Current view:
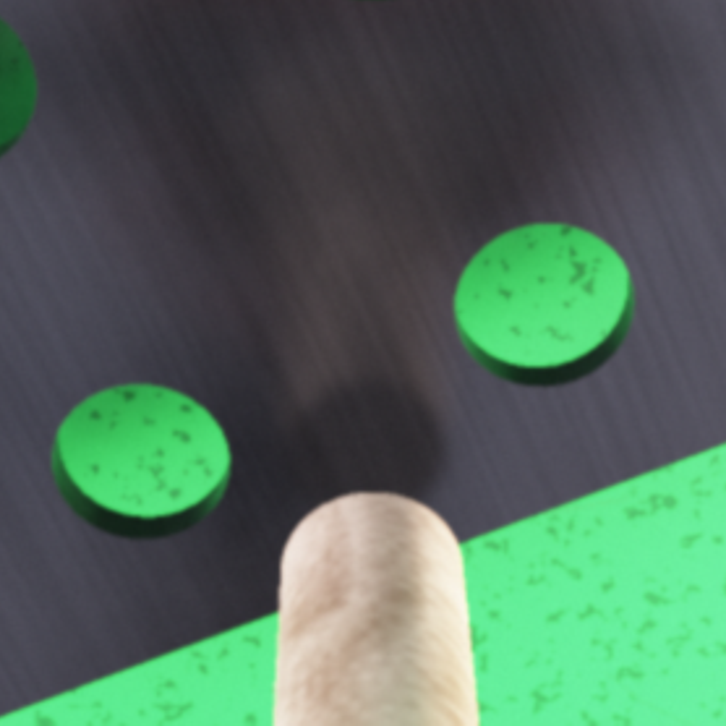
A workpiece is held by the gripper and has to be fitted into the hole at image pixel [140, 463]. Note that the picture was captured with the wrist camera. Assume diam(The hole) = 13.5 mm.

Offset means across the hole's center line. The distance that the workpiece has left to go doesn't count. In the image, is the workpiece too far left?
No
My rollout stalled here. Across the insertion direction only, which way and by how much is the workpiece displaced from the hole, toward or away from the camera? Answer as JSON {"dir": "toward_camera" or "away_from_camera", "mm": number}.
{"dir": "away_from_camera", "mm": 2.5}
